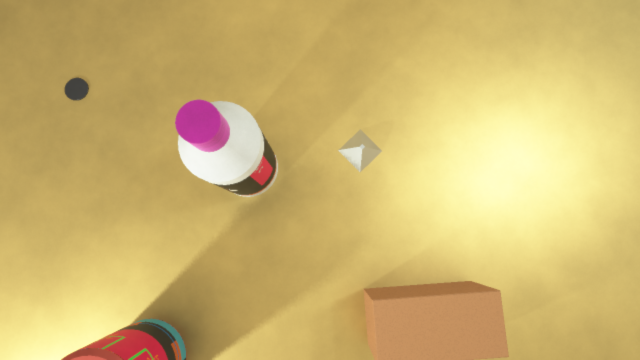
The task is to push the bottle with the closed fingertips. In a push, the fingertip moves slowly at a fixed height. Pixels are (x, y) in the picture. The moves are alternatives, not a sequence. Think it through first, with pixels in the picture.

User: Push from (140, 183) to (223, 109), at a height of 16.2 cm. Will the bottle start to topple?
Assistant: Center of mass: (234, 154)
The push is 16.2 cm up, and the edge of the base is 3.1 cm past the center of mass.
Tipping takes table friction over about 0.2, and most tables have more.
Answer: Yes

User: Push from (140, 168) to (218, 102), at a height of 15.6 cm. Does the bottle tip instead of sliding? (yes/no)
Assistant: Center of mass: (234, 154)
The push is 15.6 cm up, and the edge of the base is 3.1 cm past the center of mass.
Tipping takes table friction over about 0.2, and most tables have more.
Answer: yes
